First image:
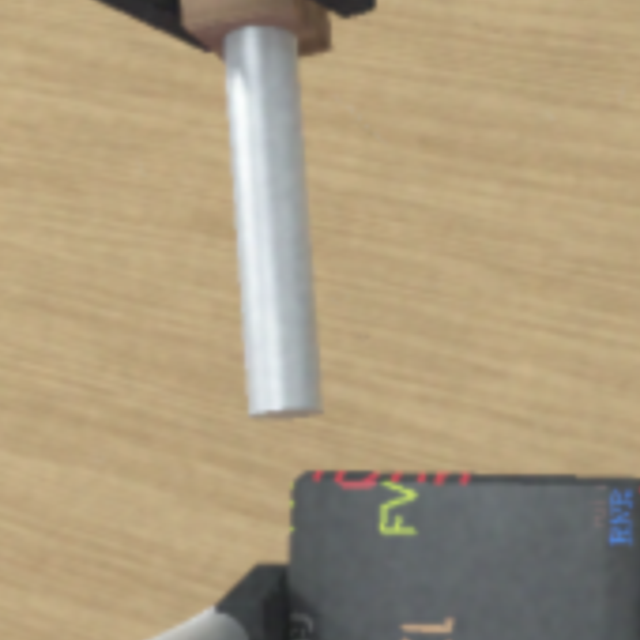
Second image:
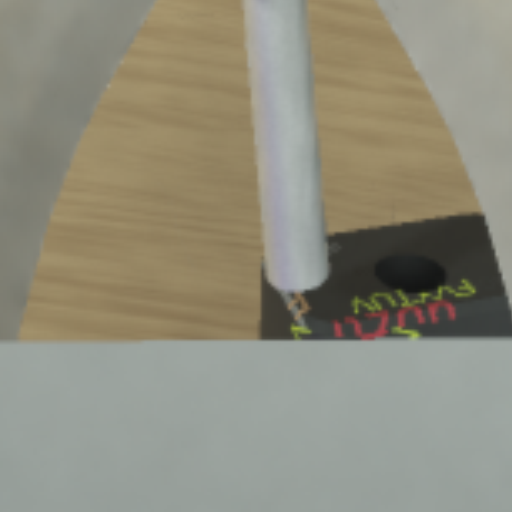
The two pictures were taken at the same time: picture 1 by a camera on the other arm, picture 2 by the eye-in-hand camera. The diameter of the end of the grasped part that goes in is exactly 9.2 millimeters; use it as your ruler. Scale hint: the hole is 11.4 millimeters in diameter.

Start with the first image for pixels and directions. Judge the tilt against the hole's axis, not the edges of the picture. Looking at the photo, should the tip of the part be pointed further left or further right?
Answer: It should be pointed further left.

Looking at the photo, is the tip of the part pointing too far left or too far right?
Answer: It's pointing too far right.

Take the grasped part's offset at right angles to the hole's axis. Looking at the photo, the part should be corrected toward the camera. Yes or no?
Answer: No

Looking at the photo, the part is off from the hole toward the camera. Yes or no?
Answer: Yes

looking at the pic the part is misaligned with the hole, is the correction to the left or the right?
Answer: to the right

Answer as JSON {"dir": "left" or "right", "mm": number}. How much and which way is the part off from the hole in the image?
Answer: {"dir": "left", "mm": 22.6}

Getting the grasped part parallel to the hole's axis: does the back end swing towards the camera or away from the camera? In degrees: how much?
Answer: towards, 1°
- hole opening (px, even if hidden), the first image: [467, 479]
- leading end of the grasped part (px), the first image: [286, 414]
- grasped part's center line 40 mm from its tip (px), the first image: [264, 98]
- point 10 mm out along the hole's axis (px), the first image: [470, 399]
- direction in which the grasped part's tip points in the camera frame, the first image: [0.08, 0.99, -0.07]
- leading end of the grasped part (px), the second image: [297, 272]
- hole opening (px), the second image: [410, 272]
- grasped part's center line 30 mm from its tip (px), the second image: [281, 72]
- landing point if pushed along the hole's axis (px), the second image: [296, 319]
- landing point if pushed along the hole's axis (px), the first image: [284, 471]

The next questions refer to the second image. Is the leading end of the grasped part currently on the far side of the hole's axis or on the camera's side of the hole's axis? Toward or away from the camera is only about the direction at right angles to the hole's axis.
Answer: camera's side

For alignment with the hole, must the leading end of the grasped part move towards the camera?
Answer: no
